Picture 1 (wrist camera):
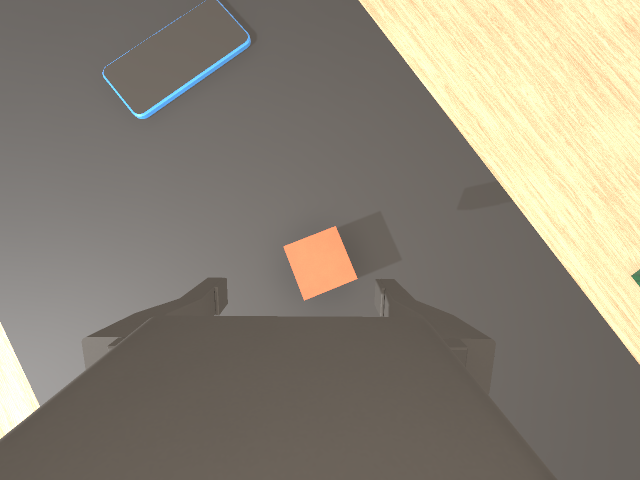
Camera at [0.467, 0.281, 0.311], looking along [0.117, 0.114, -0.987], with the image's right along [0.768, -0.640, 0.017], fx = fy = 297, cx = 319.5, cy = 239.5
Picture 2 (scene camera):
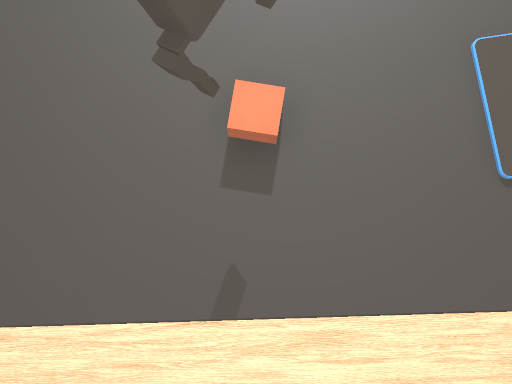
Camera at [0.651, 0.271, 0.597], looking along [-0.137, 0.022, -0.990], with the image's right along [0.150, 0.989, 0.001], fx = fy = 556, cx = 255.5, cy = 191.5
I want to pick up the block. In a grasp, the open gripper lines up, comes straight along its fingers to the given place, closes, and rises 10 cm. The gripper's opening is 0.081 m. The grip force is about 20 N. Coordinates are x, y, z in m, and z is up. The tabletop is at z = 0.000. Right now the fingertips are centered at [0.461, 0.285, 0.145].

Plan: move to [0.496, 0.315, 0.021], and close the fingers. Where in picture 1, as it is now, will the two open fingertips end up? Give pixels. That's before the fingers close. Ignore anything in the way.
[274, 242] and [356, 243]

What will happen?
It's held firmly, and lifts cleanly.
